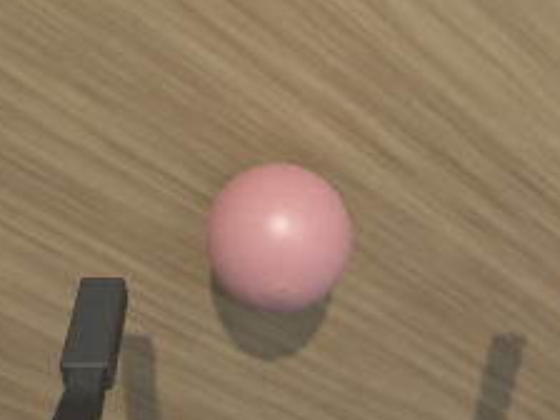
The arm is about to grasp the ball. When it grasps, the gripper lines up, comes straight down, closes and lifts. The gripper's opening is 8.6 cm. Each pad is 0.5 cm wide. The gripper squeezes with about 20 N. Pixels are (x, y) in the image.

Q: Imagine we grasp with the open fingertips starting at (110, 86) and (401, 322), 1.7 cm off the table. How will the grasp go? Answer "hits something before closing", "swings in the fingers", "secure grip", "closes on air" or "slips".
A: secure grip
